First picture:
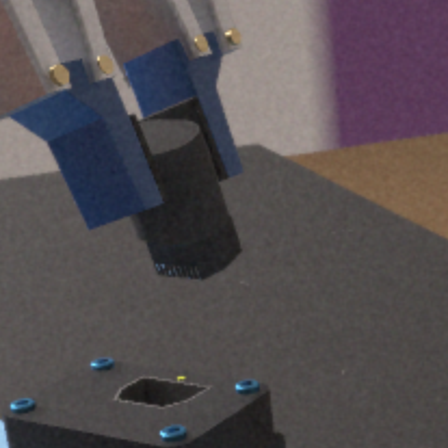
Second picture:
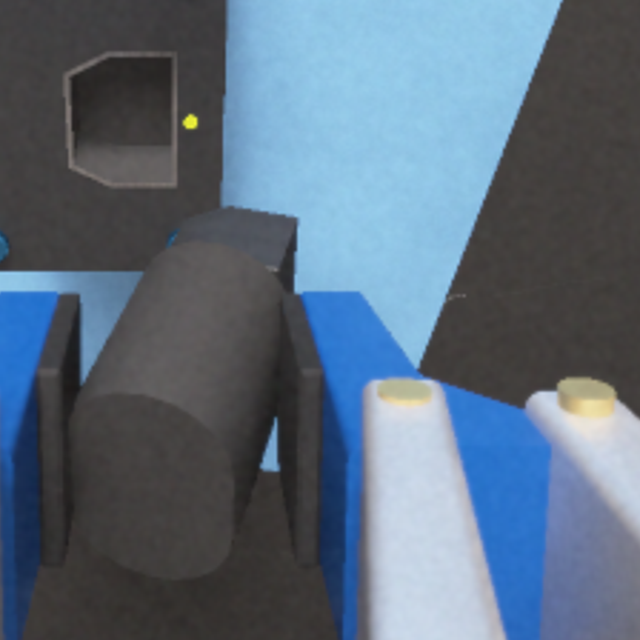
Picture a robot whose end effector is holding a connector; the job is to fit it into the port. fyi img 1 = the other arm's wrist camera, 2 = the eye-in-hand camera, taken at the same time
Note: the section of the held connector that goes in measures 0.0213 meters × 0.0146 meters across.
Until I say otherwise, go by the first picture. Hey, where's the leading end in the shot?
(195, 263)

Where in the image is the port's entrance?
(157, 392)

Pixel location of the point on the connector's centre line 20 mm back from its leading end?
(173, 197)

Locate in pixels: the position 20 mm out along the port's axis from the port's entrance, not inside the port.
(147, 321)

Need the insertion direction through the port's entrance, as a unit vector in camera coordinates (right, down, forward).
[0.06, 0.93, 0.36]

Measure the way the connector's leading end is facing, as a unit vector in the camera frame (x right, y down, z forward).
[0.20, 0.79, 0.58]

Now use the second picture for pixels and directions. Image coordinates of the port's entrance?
(122, 121)

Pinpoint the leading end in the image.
(239, 275)

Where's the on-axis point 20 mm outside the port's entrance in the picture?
(115, 194)

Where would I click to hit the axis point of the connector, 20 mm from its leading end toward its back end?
(195, 377)

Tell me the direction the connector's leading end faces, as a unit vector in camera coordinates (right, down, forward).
[0.29, -0.46, 0.84]

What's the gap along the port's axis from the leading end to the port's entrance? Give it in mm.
31.5 mm

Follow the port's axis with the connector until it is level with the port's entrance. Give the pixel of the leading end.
(229, 150)

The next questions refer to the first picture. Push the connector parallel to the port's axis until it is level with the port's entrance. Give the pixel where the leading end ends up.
(209, 373)

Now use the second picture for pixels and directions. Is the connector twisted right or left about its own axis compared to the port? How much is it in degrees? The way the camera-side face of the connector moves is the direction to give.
0°

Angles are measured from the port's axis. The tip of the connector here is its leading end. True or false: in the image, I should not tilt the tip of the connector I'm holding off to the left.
False

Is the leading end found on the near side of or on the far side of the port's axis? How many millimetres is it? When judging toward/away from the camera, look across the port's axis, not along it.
4.9 mm to the far side

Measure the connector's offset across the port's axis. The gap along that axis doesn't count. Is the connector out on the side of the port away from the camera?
Yes

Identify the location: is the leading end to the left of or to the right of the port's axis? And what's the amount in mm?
16.4 mm right
